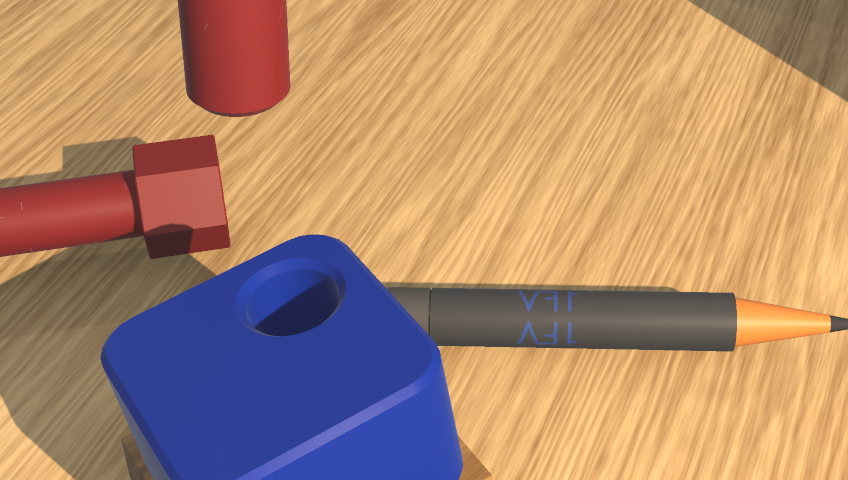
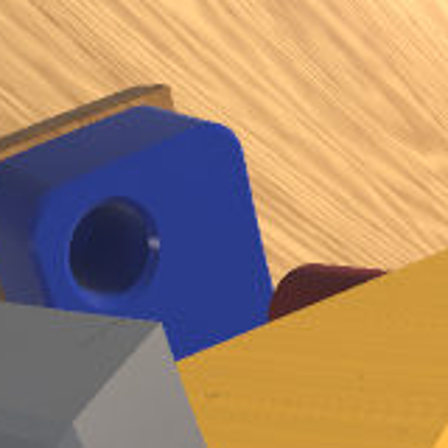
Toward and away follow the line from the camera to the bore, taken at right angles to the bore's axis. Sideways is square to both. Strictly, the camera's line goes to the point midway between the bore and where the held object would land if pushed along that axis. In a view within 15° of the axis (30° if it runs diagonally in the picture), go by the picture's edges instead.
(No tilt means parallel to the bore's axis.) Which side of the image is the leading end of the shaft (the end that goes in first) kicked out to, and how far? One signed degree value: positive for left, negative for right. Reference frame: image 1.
10.8°
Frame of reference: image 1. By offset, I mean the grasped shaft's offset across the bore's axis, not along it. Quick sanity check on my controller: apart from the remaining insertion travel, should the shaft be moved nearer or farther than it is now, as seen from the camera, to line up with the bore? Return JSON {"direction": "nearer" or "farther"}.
{"direction": "farther"}
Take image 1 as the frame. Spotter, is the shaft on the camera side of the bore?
Yes
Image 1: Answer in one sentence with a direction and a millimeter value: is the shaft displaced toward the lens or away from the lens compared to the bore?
It is displaced 7.6 mm toward the lens.
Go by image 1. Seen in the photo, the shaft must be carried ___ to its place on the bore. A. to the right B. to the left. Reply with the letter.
B
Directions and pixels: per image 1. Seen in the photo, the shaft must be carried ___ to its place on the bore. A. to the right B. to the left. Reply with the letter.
B
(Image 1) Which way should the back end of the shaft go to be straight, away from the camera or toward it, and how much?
Toward the camera, 3.2 degrees.
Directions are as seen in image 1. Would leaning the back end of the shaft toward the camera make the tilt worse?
No
